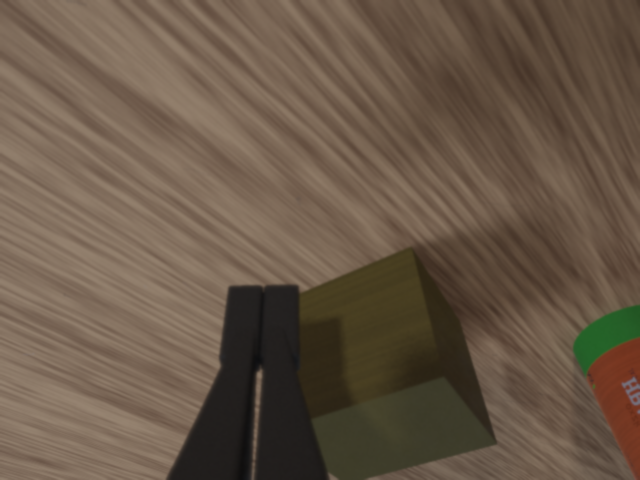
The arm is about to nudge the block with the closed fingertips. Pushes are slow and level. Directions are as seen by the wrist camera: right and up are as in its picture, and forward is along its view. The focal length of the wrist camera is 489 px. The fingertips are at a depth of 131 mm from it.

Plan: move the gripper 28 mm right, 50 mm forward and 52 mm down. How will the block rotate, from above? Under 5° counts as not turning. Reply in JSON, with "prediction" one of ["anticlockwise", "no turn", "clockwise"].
{"prediction": "anticlockwise"}

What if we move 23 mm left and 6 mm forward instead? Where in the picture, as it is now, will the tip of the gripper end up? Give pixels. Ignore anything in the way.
(184, 290)

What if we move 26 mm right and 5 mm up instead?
(363, 275)

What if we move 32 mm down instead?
(264, 413)

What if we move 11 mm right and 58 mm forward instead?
(309, 276)

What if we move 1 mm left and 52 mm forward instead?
(276, 277)

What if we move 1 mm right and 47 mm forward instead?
(281, 278)

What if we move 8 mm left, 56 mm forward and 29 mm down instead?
(259, 352)

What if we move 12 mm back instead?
(259, 298)
